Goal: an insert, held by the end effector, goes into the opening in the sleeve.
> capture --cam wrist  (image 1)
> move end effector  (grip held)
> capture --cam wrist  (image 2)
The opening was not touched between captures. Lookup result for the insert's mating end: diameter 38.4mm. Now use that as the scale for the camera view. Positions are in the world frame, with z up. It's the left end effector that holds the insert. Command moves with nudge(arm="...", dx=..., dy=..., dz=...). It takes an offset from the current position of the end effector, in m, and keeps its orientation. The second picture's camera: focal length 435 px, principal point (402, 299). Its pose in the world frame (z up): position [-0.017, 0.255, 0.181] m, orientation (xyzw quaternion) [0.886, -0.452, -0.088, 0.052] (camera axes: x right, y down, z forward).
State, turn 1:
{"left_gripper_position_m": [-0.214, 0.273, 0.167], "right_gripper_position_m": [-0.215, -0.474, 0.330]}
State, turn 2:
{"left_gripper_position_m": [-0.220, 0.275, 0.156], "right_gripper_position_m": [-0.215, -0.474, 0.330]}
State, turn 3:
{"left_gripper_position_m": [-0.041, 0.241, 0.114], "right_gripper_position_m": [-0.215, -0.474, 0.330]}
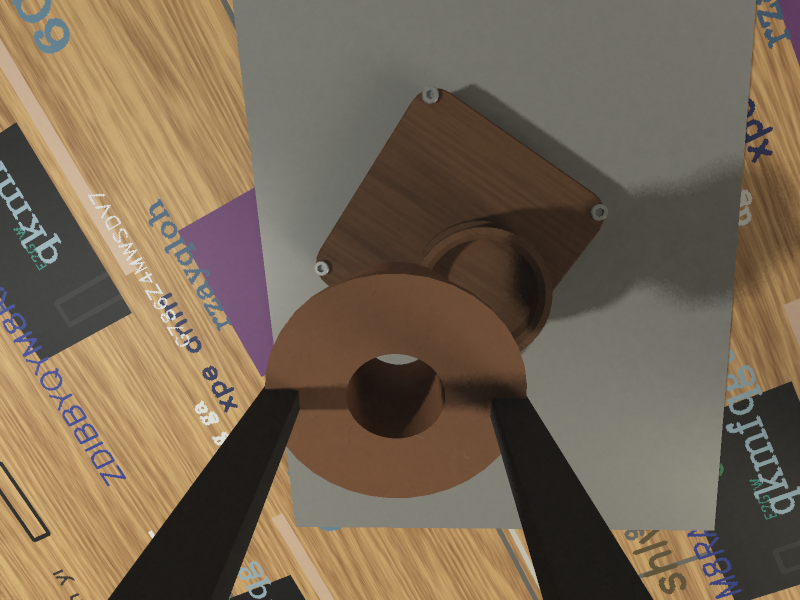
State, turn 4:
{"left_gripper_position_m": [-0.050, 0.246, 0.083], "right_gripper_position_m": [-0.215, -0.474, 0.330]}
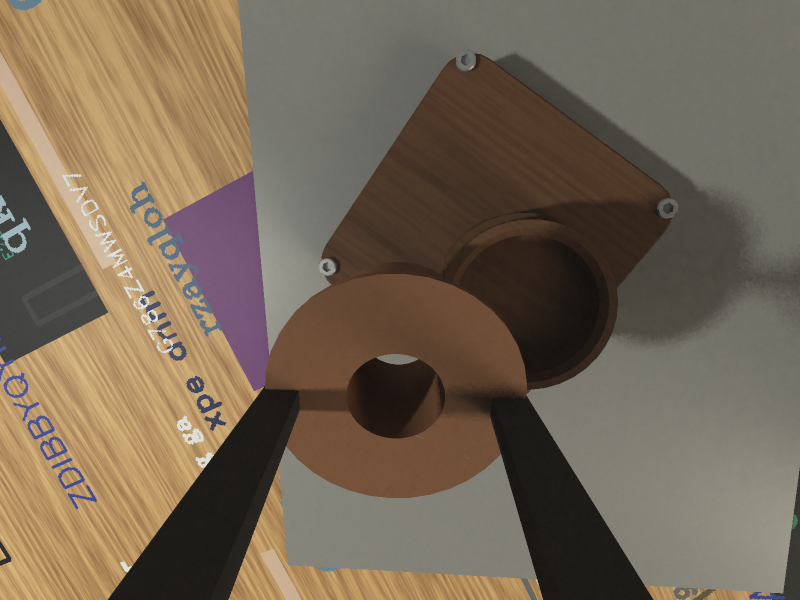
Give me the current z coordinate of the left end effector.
0.083
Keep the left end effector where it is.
nudge(arm="left", dx=0.000, dy=0.000, dz=0.000)
